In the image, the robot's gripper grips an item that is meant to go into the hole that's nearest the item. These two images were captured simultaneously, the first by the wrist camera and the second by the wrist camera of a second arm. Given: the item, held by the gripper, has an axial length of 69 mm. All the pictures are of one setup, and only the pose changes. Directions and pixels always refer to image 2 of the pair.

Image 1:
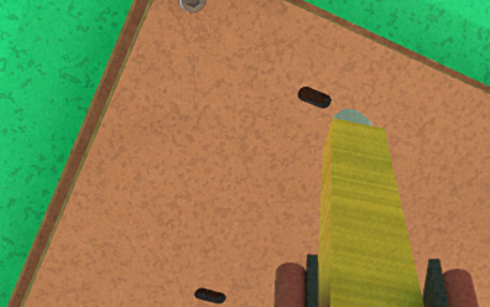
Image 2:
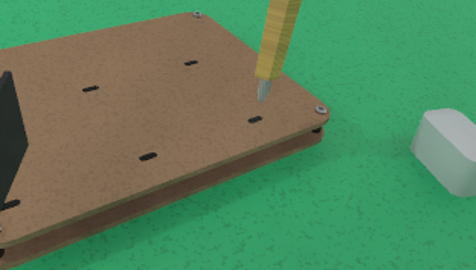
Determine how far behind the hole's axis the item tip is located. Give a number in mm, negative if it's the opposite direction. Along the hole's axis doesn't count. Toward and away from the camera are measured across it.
-2.9

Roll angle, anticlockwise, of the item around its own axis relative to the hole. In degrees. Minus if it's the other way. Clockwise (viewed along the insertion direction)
16
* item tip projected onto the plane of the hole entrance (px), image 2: (255, 124)
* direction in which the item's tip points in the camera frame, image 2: [-0.20, 0.95, 0.25]

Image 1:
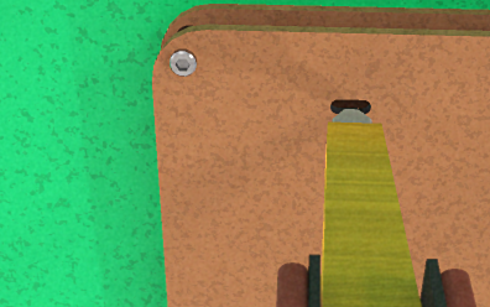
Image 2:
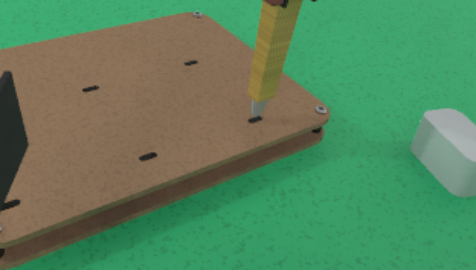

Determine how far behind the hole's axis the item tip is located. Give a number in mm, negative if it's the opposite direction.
0.0

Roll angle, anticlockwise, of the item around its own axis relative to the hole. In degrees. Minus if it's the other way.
0
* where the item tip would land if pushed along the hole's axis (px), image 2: (255, 119)
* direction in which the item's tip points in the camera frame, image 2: [-0.12, 0.83, 0.55]

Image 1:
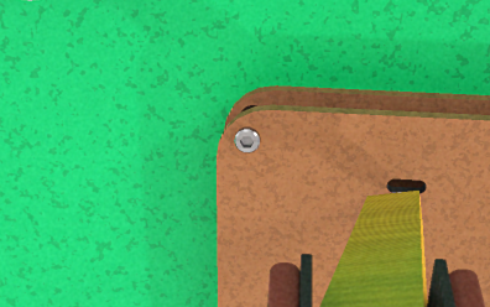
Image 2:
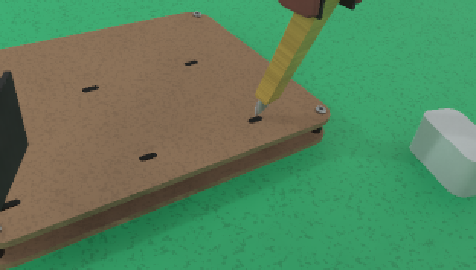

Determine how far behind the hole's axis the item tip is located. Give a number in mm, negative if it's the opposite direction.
1.8

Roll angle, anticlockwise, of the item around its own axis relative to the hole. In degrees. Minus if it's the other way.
12
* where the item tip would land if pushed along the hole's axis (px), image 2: (256, 116)
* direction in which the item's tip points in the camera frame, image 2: [-0.31, 0.73, 0.61]

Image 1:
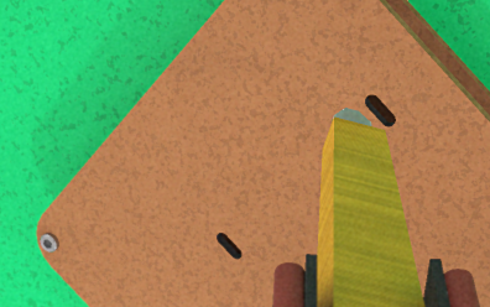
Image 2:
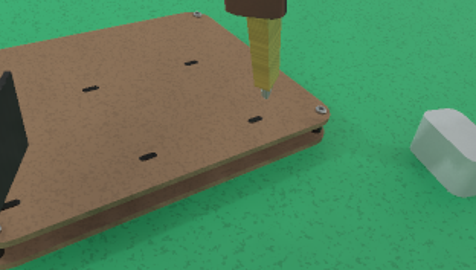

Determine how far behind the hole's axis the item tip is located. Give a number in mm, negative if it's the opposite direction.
2.4

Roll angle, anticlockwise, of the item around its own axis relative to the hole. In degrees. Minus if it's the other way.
26
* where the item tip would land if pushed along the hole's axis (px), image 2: (262, 117)
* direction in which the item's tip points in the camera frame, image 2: [0.12, 0.64, 0.76]

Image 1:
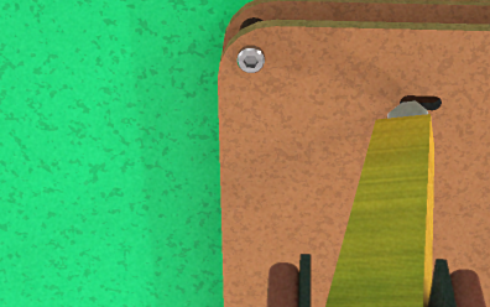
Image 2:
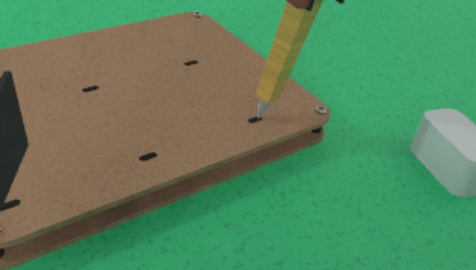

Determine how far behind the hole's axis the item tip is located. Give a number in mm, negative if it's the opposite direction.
1.4

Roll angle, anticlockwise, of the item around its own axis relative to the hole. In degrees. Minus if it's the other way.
14
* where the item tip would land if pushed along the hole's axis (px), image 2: (259, 118)
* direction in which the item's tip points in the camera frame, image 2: [-0.26, 0.84, 0.48]

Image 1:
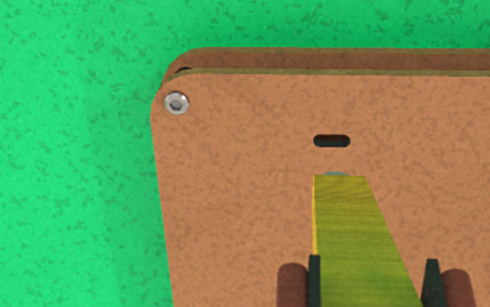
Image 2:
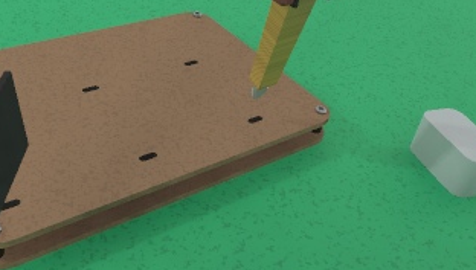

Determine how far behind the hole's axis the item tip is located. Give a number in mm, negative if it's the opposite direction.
0.0

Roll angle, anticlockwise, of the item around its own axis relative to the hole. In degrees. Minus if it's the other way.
-3
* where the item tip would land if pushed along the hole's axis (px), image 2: (251, 118)
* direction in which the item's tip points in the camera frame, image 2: [-0.16, 0.66, 0.73]
